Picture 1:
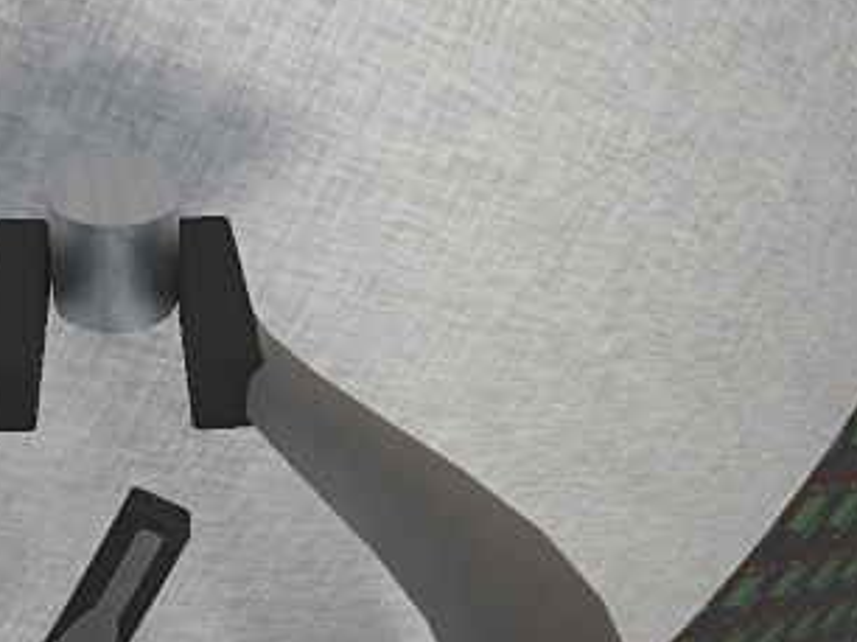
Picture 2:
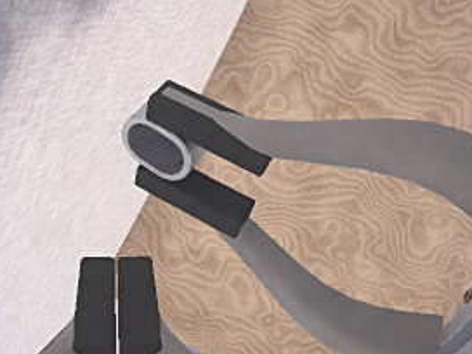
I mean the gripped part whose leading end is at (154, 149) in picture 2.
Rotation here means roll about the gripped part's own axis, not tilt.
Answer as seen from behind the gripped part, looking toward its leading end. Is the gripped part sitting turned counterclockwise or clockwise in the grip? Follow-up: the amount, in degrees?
counterclockwise, 7.0 degrees
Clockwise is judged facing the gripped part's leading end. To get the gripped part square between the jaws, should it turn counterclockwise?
yes
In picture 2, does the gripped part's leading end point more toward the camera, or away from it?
toward
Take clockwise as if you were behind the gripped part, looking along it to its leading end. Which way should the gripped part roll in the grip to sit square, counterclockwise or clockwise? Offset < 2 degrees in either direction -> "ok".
clockwise
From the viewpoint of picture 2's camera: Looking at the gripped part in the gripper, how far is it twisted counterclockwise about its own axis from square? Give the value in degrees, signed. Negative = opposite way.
-7.0
